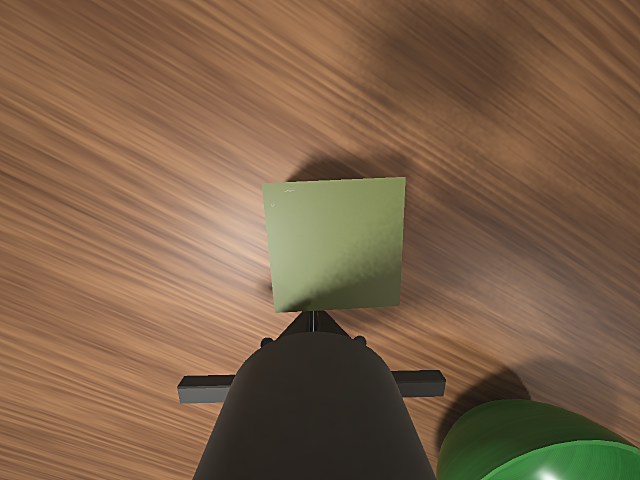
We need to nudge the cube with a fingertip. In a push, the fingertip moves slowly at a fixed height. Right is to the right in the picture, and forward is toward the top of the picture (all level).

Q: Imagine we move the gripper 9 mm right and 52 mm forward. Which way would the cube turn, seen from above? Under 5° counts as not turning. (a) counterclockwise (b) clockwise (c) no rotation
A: c
